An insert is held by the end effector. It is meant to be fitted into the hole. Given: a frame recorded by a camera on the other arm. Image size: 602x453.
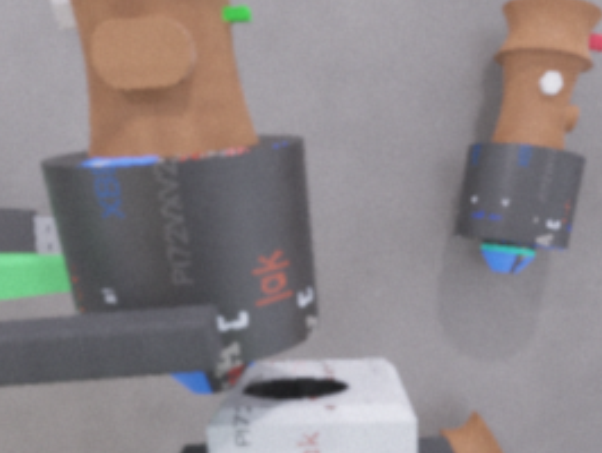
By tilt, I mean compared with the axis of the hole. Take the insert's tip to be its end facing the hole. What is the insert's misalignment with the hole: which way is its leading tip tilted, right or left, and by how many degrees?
Right, 3.6 degrees
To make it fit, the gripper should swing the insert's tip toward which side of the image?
Left
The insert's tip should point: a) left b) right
a
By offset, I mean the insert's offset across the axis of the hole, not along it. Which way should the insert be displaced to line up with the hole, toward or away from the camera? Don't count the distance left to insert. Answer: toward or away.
away
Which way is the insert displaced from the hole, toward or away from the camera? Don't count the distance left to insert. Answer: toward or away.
toward
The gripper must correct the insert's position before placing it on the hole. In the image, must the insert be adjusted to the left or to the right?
To the right
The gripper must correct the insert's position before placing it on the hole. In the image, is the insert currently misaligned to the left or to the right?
To the left
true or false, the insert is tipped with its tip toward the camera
false
